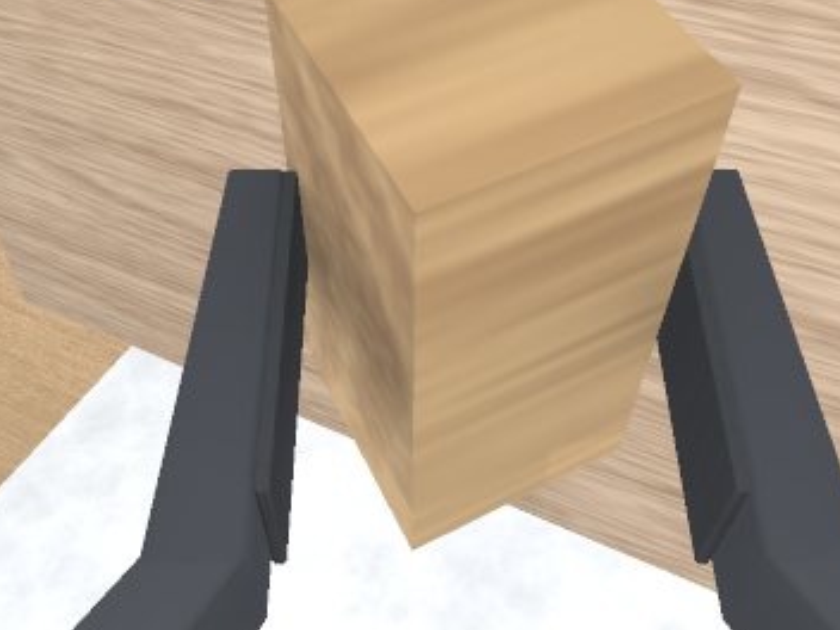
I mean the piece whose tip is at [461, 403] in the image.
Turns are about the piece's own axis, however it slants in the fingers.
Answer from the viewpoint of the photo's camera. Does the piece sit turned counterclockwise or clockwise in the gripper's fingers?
Counterclockwise

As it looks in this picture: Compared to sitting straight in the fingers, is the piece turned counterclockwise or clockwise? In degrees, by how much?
27° counterclockwise
